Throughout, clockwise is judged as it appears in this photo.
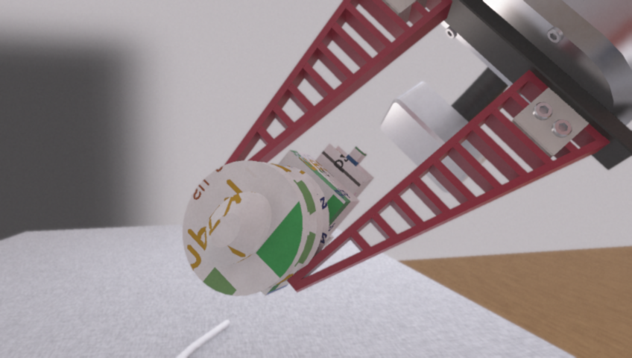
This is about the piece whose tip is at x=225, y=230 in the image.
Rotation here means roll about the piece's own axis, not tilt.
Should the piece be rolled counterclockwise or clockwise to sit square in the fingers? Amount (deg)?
Clockwise, 5°
